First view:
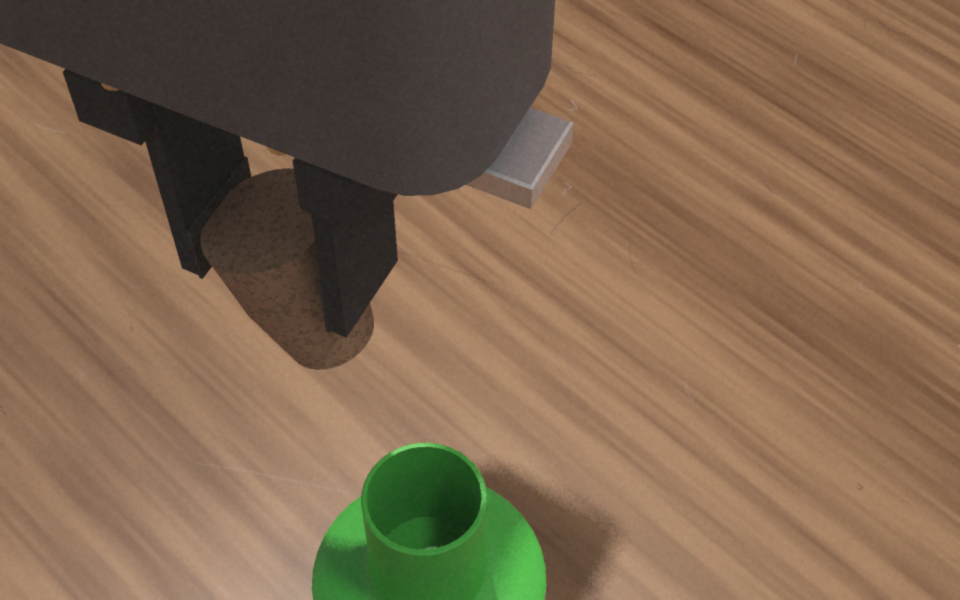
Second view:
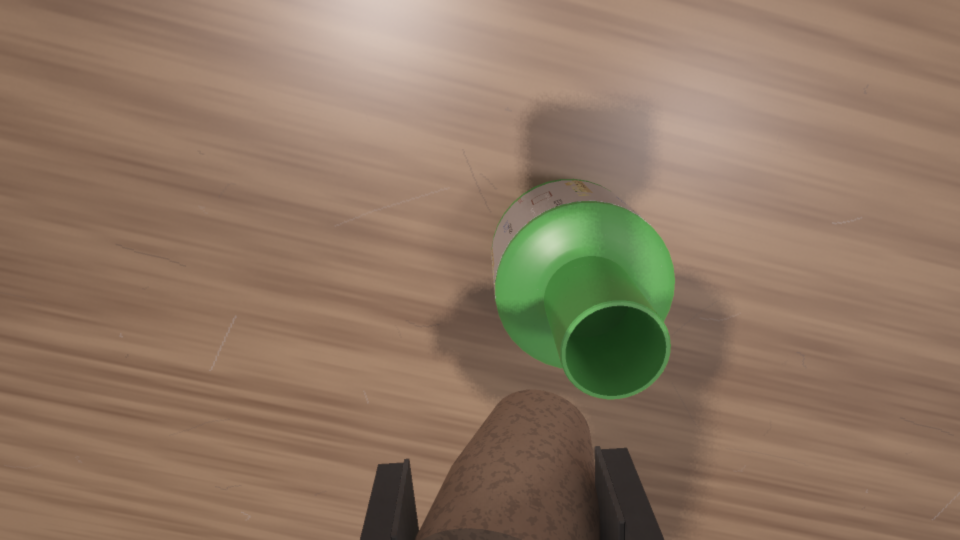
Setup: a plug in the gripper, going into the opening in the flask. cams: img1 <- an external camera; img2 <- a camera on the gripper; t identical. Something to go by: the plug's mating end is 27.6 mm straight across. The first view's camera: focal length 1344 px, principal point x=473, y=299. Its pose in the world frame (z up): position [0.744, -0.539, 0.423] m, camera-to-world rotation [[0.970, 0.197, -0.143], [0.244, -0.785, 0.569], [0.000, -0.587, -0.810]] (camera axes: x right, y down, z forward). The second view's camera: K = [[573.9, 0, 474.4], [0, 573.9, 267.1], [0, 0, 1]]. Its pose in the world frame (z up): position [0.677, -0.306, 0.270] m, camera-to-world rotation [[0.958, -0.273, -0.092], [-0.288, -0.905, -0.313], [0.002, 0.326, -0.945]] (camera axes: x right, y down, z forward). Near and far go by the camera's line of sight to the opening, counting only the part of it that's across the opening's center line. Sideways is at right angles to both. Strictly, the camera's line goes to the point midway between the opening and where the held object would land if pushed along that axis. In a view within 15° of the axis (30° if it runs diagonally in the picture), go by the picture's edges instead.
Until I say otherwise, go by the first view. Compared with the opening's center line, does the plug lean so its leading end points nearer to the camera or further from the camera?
Nearer
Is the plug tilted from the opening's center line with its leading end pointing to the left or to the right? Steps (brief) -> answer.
Leading end at x=331, y=332
30 mm back along its center line: x=282, y=247
If it were straight, that would be at x=318, y=252
The difference has a component of 36.8 px to the left
At about 4.75 px/mm, that's 36.8 / 4.75 = 7.7 mm
Its tail end leans asin(7.7 / 30) = 15° that way, so its leading end points to the right
So: Right
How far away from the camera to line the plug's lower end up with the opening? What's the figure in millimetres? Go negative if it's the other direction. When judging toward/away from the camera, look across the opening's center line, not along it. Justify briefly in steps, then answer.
The first view: leading end at x=331, y=332, opening at x=424, y=496
The second view: leading end at x=539, y=432, opening at x=615, y=352
Let g be the gap along the axis, d the offset away from the first view's camera, and s the offset to the right in the first view
s ≈ -17.7 mm
In the first view it looks 38.6 mm out along the axis: 0.46 g + 0.88 d + 0.05 s = 38.6
In the second view it looks 8.2 mm out along the axis: 0.51 g - 0.85 d - 0.16 s = 8.2
Solving: g = 45.6 mm, d = 21.0 mm
So: -21.0
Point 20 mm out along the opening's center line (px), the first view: x=421, y=457
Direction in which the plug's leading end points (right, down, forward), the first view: [0.27, 0.62, 0.74]
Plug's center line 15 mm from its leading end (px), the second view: x=525, y=485
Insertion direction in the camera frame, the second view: [0.00, -0.33, 0.95]
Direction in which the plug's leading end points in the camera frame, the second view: [0.26, -0.39, 0.88]
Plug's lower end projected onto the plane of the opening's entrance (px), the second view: x=521, y=335
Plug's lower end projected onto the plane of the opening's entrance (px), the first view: x=346, y=433
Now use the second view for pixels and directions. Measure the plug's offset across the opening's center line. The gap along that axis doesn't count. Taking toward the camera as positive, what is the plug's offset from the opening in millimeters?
14.1 mm
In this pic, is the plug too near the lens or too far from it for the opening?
Too near
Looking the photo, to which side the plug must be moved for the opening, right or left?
Right
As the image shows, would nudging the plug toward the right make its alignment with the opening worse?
No
